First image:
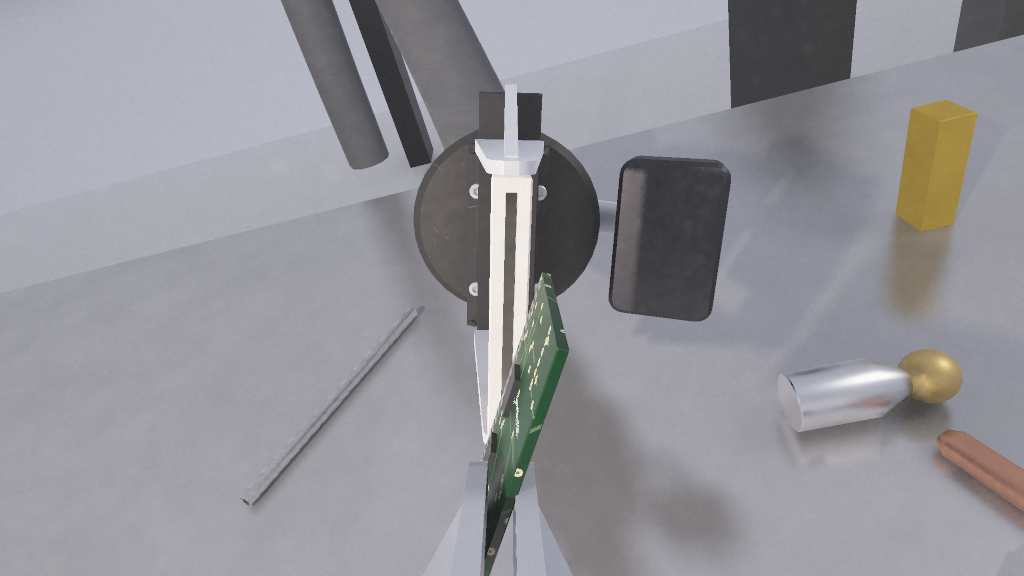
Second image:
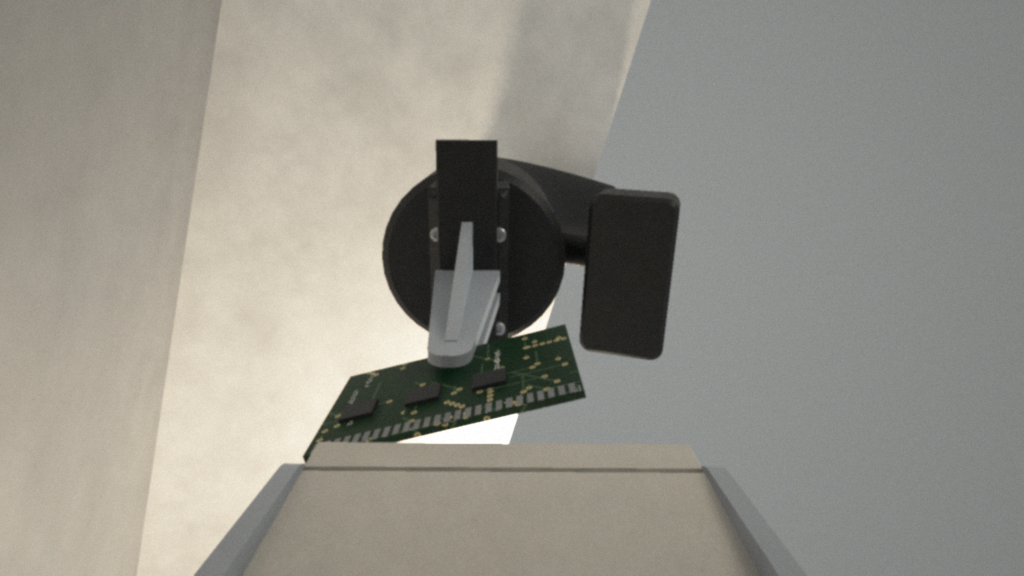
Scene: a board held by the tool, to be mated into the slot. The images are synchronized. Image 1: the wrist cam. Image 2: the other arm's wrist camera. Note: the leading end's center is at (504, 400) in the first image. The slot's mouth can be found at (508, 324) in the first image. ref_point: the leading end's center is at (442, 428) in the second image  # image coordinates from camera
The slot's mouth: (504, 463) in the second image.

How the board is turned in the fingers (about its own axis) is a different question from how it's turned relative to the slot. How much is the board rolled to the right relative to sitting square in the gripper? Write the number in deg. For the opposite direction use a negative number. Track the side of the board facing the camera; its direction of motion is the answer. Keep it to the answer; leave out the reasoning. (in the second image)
-15.1
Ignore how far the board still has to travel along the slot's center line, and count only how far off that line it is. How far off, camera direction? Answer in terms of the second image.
1.7 mm too far from the camera.
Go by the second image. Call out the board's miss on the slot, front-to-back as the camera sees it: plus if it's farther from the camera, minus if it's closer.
+1.7 mm
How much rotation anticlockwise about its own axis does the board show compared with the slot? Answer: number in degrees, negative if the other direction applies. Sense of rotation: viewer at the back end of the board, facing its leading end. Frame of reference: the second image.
-15.1
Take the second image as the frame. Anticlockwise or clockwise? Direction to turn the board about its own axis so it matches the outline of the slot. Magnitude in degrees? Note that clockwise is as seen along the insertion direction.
anticlockwise, 15.1°
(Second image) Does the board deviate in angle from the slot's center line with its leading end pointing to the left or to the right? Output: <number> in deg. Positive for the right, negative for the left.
0.1
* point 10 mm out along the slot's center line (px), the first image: (508, 342)
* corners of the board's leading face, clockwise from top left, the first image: (540, 275), (549, 277), (472, 509), (465, 507)
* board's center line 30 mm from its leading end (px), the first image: (502, 500)
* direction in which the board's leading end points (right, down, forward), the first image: [0.00, -0.30, 0.95]
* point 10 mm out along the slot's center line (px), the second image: (504, 431)
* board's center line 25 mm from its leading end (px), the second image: (454, 370)
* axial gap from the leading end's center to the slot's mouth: 11.7 mm
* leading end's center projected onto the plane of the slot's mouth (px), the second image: (434, 465)
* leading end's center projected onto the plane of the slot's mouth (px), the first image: (504, 374)
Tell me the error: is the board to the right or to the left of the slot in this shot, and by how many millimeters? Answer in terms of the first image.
To the left, 0.8 millimeters
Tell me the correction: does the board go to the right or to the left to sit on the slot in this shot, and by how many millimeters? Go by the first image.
To the right, 0.8 millimeters
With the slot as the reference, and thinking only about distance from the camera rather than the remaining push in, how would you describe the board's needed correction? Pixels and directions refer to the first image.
Closer to the camera
